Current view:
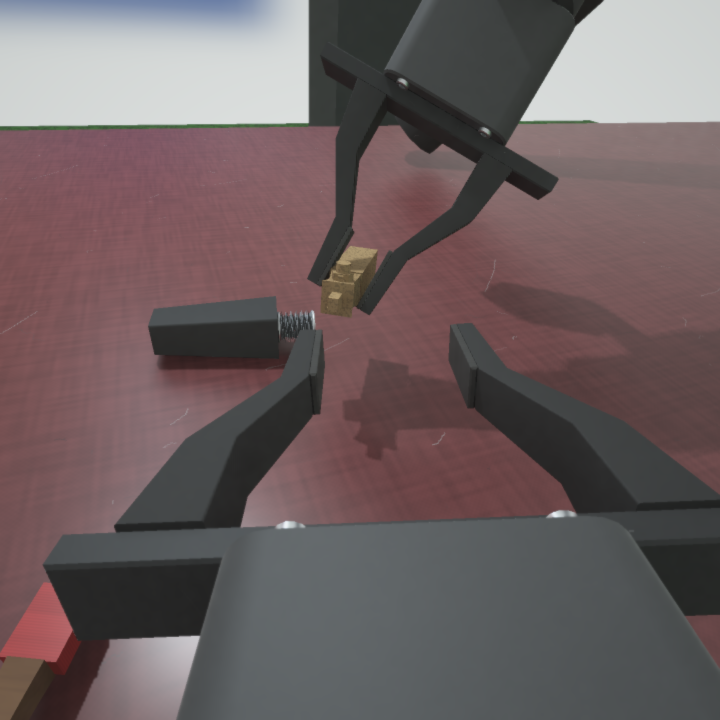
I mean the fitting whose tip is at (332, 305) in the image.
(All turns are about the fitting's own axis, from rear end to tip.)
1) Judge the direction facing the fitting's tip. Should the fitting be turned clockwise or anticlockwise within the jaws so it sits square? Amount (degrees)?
clockwise, 22°

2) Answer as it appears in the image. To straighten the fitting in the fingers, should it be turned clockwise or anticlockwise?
clockwise
